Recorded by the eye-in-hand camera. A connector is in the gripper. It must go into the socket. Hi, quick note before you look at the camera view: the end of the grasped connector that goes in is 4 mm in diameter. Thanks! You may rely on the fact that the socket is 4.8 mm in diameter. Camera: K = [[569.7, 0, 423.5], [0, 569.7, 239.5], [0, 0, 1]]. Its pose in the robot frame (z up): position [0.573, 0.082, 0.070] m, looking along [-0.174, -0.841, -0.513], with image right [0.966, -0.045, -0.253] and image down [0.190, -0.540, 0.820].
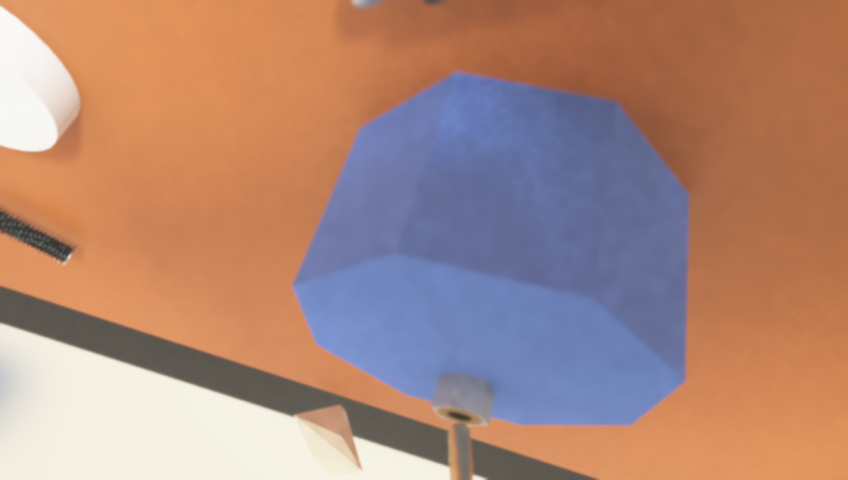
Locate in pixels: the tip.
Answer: (459, 426)

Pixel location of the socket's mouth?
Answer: (459, 416)

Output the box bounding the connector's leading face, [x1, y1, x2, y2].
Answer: [451, 423, 466, 429]

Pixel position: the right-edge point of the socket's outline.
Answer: (472, 419)

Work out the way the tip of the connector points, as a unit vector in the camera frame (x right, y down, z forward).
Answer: [0.00, -0.74, 0.67]

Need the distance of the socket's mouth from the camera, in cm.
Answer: 11.0 cm

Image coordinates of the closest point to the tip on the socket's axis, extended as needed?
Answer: (457, 425)

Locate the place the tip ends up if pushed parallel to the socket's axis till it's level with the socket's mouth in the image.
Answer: (461, 416)

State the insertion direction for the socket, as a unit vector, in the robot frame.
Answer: [0.00, 0.00, -1.00]

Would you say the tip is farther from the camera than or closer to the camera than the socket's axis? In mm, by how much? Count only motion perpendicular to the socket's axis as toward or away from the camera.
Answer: 0.1 mm farther

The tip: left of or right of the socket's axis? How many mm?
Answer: 0.3 mm right

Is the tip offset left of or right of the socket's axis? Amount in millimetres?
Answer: 0.3 mm right

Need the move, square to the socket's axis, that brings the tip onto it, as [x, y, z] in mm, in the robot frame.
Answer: [-0.3, 0.1, 0.0]

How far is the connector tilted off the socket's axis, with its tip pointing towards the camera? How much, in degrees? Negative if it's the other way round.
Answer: -10.7

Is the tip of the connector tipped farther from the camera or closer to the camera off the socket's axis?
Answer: farther

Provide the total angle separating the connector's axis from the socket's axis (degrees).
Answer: 17.9
